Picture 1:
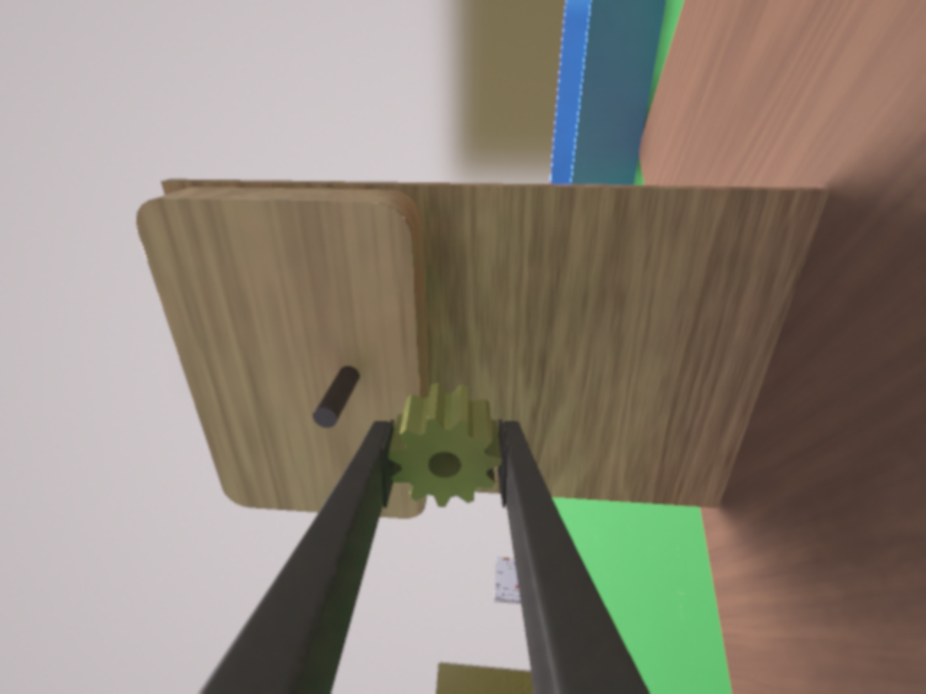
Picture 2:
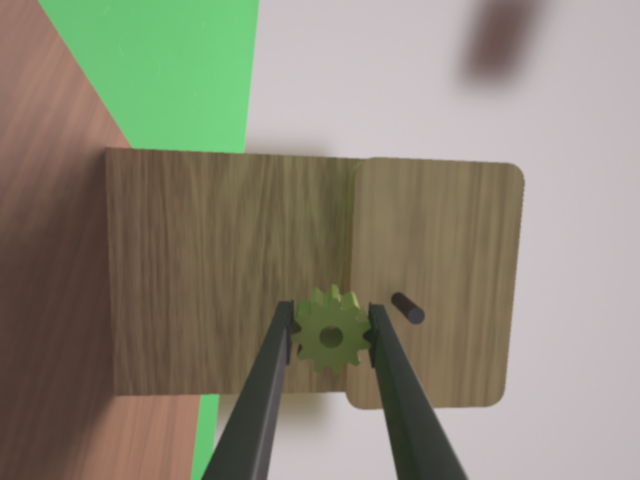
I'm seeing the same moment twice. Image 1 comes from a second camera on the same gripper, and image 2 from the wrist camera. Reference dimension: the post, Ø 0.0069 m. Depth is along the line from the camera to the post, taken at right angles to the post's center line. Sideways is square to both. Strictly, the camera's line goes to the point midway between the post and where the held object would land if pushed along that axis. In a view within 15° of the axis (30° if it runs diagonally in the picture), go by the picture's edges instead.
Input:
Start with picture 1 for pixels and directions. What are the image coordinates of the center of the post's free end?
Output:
[324, 418]
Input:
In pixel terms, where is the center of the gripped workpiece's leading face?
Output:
[446, 426]
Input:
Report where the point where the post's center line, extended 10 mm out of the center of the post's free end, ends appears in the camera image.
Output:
[311, 441]
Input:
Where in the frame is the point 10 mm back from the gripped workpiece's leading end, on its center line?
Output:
[445, 449]
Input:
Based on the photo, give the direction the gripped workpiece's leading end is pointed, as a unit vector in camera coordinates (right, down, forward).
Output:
[0.00, -0.44, 0.90]
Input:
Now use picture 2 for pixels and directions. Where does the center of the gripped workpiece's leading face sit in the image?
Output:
[330, 318]
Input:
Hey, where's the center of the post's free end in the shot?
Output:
[416, 316]
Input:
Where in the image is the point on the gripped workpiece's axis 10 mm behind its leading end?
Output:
[330, 329]
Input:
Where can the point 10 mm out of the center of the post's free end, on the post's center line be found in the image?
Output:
[426, 325]
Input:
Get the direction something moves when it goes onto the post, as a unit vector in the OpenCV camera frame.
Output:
[-0.08, -0.11, 0.99]
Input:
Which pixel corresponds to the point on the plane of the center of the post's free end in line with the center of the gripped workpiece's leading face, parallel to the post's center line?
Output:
[329, 317]
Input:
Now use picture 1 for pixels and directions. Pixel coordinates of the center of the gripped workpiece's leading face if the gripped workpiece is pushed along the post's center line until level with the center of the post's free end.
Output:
[447, 422]
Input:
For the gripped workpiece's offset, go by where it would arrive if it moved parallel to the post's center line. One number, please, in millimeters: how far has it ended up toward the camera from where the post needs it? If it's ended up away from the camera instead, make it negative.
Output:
+13.0 mm
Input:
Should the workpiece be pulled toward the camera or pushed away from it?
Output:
pushed
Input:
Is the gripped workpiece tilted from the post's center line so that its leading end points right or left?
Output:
Left
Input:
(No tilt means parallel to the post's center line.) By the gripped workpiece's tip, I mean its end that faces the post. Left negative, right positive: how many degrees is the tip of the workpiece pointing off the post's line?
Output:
-4.0°
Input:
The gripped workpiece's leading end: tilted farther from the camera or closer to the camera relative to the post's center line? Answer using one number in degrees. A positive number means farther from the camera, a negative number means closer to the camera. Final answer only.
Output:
4.0
